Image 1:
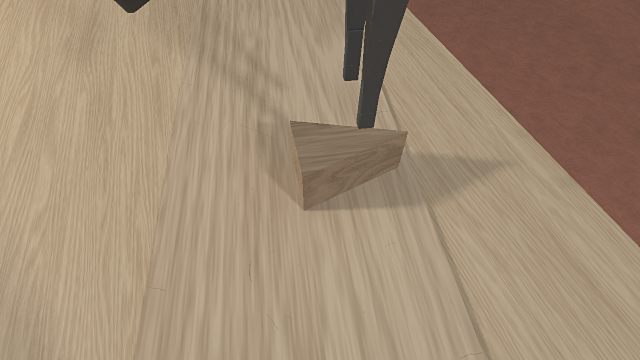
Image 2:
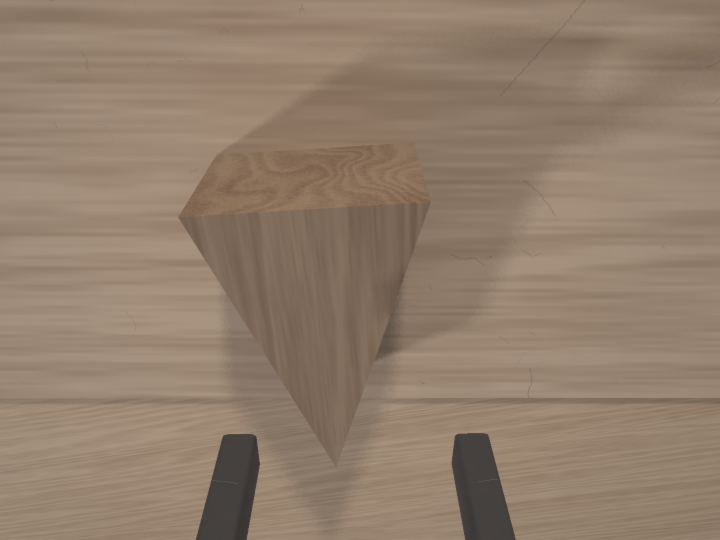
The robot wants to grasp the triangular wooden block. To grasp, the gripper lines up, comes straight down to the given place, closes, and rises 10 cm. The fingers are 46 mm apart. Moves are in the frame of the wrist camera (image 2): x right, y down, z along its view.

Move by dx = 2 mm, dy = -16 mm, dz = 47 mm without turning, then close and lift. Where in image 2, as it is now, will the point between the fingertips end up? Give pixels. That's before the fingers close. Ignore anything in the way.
(362, 352)

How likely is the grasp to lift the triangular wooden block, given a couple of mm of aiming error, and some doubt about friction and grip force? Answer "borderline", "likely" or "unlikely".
borderline

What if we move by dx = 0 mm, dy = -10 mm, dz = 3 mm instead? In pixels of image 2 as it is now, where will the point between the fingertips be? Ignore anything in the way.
(355, 404)

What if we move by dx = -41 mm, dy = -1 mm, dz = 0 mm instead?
(180, 446)

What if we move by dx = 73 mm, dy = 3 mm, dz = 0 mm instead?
(663, 461)

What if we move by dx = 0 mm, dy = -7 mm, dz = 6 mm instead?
(355, 411)

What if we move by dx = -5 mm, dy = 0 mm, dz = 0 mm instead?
(333, 449)

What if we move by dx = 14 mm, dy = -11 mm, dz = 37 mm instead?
(404, 373)

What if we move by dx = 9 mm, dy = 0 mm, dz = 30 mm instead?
(388, 416)
